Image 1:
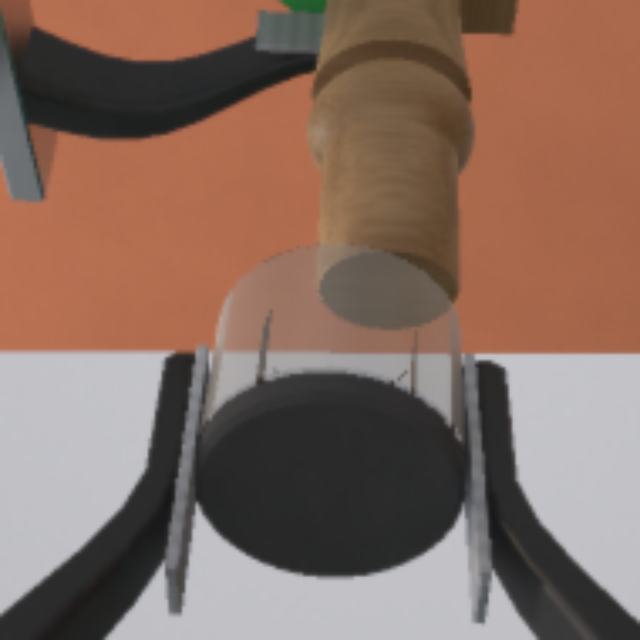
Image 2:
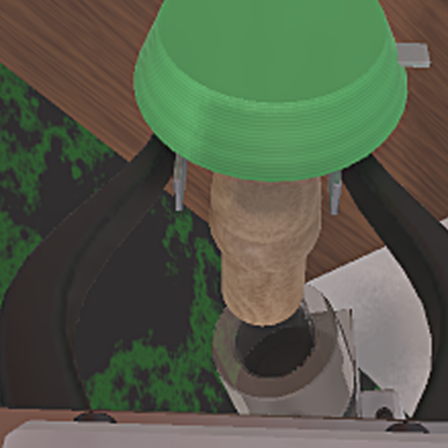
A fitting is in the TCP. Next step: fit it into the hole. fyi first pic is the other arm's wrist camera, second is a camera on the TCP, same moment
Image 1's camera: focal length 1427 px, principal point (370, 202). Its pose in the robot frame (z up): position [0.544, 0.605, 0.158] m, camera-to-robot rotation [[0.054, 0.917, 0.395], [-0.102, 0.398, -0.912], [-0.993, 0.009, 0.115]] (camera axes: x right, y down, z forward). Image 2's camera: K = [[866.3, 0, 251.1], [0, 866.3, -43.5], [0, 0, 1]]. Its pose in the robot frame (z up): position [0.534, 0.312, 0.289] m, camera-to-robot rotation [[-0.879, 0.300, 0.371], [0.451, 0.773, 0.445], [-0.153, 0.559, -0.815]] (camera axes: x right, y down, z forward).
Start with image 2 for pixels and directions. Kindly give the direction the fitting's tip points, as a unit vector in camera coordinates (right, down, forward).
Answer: [-0.01, 0.80, 0.60]
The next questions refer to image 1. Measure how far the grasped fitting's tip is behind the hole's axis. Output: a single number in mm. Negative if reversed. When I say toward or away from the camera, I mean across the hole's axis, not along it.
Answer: 0.5
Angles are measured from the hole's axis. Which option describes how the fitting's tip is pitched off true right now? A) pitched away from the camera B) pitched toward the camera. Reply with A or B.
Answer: A
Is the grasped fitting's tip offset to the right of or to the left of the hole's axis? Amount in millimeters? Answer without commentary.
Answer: 5.4 mm right
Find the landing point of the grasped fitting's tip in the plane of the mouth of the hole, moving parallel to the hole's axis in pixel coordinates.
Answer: (386, 341)
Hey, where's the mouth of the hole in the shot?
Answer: (339, 336)
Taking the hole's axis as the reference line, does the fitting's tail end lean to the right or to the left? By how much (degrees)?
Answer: 0.9° left
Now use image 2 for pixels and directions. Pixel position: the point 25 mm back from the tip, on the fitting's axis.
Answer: (265, 217)
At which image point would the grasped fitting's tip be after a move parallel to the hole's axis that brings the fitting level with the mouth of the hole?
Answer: (272, 312)
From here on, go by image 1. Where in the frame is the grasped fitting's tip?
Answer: (387, 291)
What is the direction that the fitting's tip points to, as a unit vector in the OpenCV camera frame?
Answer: [-0.02, 0.78, -0.62]
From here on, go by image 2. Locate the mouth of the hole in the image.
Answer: (274, 335)
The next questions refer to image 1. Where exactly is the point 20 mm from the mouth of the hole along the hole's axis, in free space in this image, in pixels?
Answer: (347, 229)
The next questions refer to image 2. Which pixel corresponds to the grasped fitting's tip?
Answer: (262, 289)
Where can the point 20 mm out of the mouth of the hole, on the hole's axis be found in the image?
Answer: (251, 281)
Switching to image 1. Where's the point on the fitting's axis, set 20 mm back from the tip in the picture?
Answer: (390, 164)
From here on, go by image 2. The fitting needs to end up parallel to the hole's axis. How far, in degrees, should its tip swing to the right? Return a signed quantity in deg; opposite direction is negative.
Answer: 13.3
